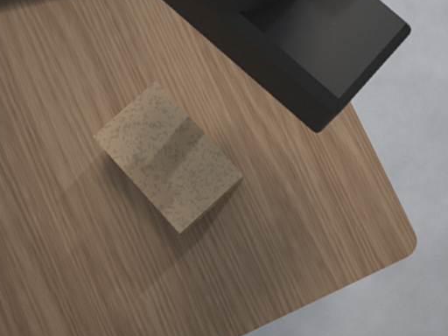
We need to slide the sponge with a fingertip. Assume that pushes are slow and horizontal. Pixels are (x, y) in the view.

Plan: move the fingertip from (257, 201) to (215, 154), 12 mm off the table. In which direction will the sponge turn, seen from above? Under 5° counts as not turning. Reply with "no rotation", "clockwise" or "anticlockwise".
anticlockwise
